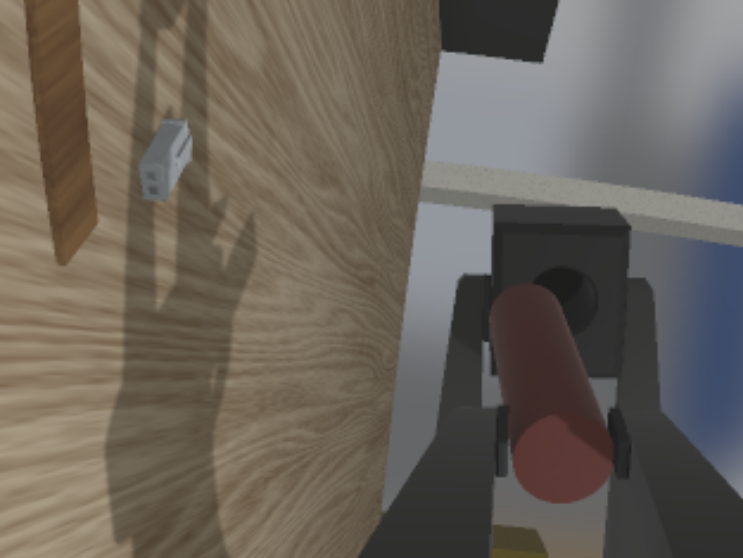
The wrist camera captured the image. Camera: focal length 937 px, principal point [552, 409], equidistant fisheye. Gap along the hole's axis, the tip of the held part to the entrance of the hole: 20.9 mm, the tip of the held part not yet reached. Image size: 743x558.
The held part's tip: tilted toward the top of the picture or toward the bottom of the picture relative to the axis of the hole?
up

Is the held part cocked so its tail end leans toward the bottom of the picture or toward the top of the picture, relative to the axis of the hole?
down

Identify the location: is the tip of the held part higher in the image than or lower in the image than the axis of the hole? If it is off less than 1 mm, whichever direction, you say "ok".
higher

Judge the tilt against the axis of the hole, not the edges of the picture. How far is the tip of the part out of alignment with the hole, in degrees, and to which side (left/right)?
3 degrees, left

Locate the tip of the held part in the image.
[525, 318]

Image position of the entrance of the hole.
[560, 301]

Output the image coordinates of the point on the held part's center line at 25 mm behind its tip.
[540, 370]

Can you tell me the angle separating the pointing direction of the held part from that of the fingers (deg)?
8

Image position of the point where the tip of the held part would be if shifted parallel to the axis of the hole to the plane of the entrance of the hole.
[521, 290]

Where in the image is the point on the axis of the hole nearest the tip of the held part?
[569, 330]
